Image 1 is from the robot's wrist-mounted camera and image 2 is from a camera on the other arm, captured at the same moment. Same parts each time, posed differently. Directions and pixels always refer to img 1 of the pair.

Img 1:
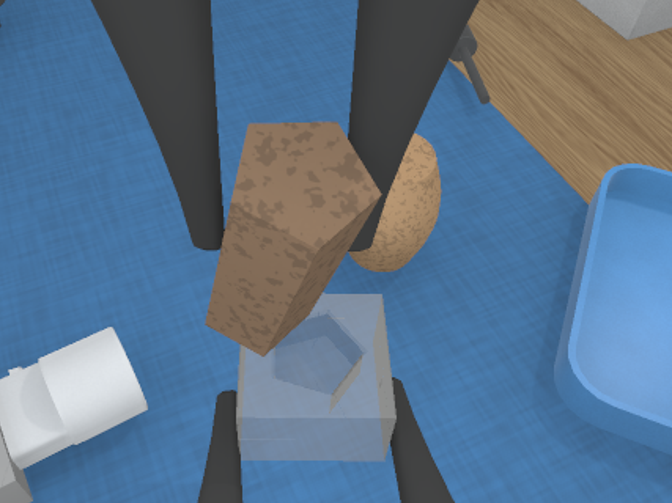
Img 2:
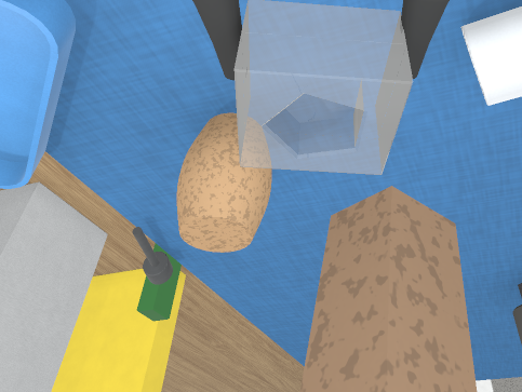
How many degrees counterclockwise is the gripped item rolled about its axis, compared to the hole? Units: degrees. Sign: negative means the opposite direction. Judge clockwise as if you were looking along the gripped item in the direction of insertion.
-7.3
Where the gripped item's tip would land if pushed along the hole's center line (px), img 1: (258, 369)

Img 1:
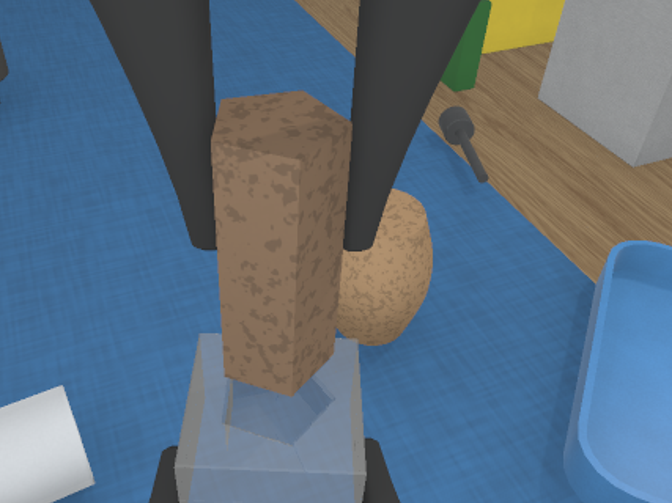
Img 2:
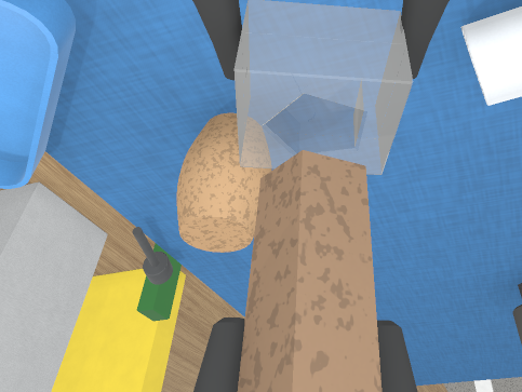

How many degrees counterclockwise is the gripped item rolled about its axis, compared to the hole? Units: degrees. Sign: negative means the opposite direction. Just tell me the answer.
0.0
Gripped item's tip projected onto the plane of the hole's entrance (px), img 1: (274, 395)
